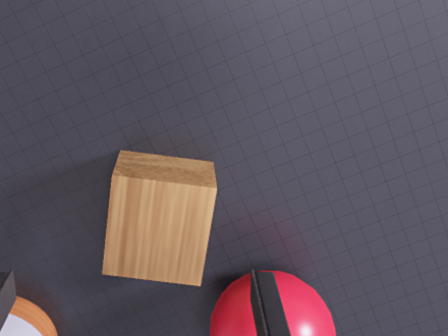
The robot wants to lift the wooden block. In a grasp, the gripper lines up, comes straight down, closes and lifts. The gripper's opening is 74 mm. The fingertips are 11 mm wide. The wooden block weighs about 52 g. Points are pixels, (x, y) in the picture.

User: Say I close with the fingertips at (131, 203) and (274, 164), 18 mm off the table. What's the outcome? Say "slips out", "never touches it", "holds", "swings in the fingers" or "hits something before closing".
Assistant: hits something before closing
